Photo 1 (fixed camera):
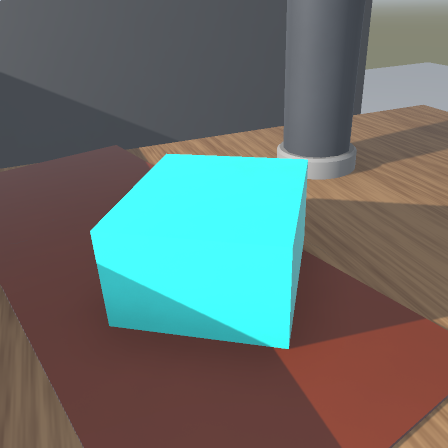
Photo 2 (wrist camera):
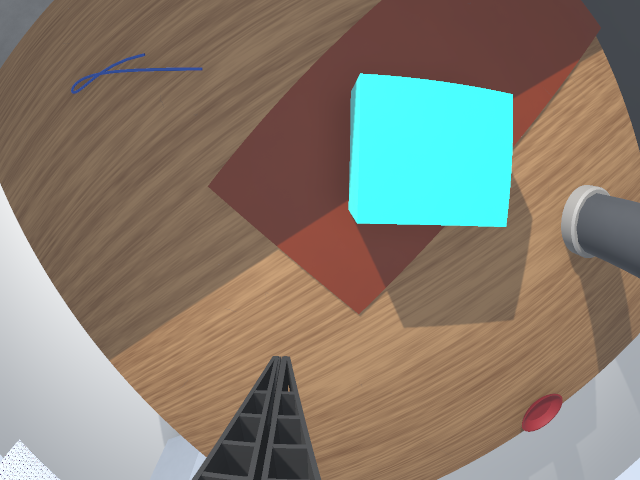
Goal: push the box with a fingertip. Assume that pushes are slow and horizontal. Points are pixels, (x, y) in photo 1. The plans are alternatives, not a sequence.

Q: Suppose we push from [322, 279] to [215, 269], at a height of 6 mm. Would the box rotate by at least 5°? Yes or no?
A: No

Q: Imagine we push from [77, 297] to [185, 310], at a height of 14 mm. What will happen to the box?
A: It slides, and turns counterclockwise by about 30° (seen from above).

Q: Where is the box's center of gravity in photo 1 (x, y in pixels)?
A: [217, 235]

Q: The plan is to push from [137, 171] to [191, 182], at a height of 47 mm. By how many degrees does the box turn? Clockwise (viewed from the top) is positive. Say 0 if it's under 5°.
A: 13

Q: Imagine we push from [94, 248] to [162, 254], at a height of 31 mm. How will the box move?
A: It slides, and turns counterclockwise by about 10° (seen from above).
